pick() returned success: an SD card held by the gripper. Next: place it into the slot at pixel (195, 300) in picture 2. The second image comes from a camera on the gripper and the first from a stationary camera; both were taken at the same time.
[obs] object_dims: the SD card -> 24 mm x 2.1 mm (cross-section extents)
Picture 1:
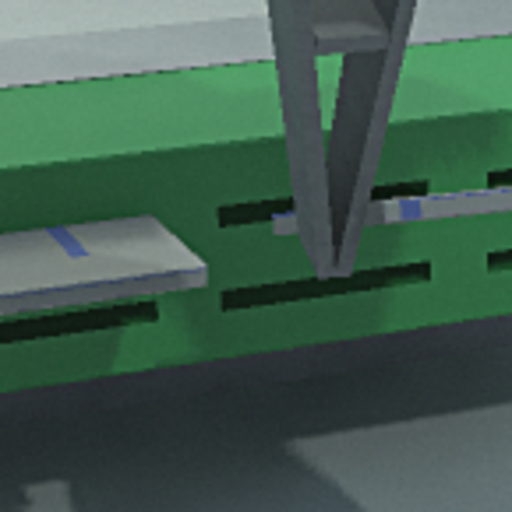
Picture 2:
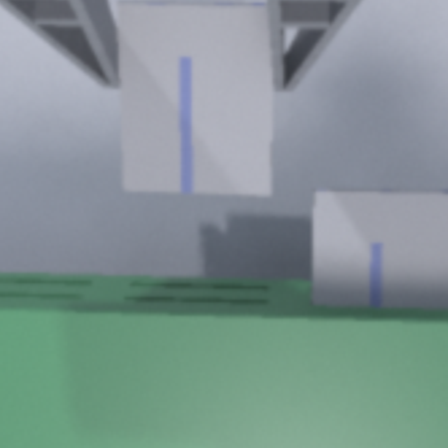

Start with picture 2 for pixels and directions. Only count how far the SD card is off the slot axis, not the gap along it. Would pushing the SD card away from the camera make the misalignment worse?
No
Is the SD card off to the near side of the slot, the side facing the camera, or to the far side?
near
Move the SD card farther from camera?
Yes
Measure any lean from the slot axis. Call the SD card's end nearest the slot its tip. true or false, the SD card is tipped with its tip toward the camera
false
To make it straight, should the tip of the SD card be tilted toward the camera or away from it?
The tip should be tilted 17° toward the camera.
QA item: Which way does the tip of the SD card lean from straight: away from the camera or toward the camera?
The tip leans 17° away from the camera.
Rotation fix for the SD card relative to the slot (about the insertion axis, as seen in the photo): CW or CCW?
CCW
